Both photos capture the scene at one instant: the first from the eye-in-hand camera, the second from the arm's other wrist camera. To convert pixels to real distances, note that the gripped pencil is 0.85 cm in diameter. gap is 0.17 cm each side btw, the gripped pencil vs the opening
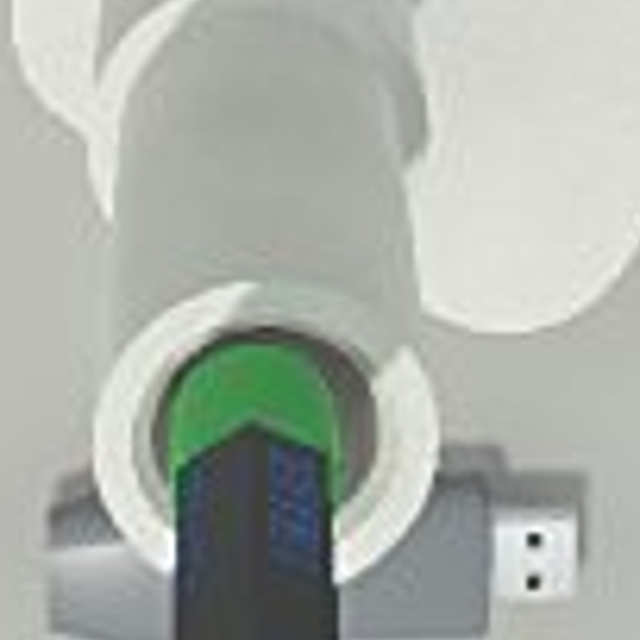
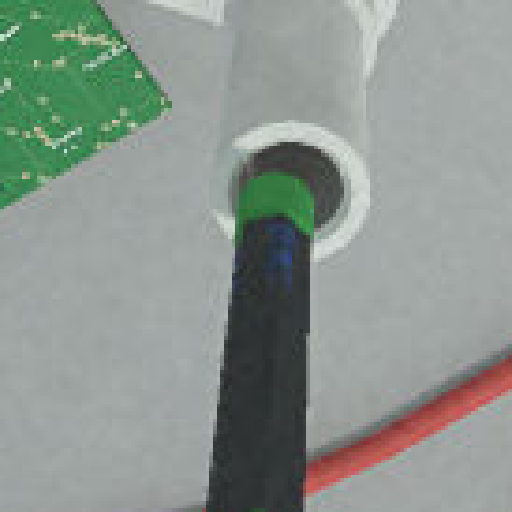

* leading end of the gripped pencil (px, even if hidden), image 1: [254, 412]
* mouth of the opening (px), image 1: [266, 442]
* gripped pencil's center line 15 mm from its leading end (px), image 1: [256, 556]
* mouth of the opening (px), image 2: [290, 193]
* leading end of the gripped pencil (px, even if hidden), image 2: [276, 201]
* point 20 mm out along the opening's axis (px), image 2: [285, 293]
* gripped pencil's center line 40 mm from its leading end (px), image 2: [259, 432]
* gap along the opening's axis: 0.2 mm
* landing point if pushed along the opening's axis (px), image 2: [276, 201]
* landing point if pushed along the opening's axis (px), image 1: [254, 410]
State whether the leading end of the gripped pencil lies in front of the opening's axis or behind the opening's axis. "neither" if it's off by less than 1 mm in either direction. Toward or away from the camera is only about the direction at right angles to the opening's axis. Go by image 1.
in front
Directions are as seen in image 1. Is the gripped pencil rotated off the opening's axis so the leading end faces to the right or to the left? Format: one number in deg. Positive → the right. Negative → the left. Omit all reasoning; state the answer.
0
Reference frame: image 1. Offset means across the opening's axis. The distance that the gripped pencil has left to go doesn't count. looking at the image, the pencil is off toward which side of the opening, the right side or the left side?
the left side
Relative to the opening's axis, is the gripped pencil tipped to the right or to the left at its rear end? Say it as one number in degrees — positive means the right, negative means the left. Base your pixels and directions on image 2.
0
